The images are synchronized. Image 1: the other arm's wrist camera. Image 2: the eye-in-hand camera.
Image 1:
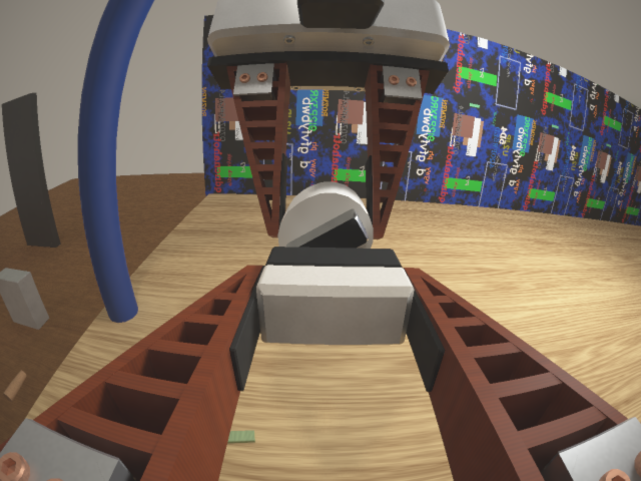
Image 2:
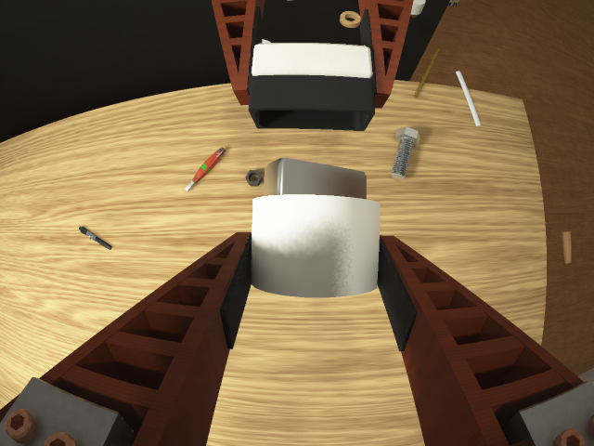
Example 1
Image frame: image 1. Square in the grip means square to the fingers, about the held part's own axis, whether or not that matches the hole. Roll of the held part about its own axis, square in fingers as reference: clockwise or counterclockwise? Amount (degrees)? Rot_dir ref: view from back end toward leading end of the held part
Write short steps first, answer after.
Across its leading end, its midline runs from [291, 266] to [361, 229]
Square in the fingers, that would run from [284, 247] to [366, 249]
So it's rolled about 31° clockwise
=> clockwise, 31°

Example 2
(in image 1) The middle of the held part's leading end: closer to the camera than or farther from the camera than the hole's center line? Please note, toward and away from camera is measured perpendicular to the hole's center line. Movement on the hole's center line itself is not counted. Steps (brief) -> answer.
Image 1: leading end at [325, 248], hole at [332, 274]
Image 2: leading end at [318, 167], hole at [311, 119]
Let g be the gap along the axis, d the offset away from image 1's camera, and s the offset to the right in image 1
s ≈ -1.9 mm
In image 1 it looks 8.9 mm out along the axis: 0.45 g - 0.89 d - 0.02 s = 8.9
In image 2 it looks 13.5 mm out along the axis: 0.93 g + 0.37 d - 0.03 s = 13.5
Solving: g = 15.3 mm, d = -2.2 mm
=> closer

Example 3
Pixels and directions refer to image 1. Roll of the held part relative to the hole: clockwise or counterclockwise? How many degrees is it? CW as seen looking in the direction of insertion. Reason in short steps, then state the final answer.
Across its leading end, its midline runs from [291, 266] to [361, 229]
Matched to the hole, that would run from [284, 247] to [366, 249]
So it's rolled about 31° clockwise
=> clockwise, 31°
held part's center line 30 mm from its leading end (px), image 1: [325, 222]
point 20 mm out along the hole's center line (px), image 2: [310, 185]
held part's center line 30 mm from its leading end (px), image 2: [315, 275]
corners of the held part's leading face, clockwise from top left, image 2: [266, 164], [282, 157], [366, 172], [345, 176]
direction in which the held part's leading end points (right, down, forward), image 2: [0.03, -1.00, 0.02]
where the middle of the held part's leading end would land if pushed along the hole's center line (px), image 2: [318, 117]
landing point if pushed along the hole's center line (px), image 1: [325, 268]
